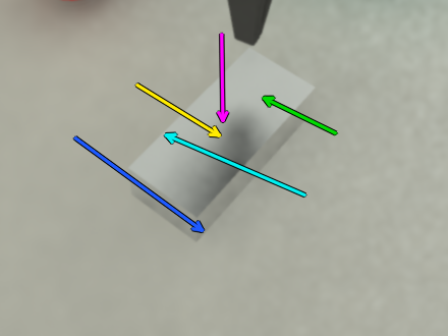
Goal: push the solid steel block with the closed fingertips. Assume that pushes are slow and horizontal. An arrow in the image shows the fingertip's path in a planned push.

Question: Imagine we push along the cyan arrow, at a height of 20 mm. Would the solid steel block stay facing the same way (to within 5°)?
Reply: No.
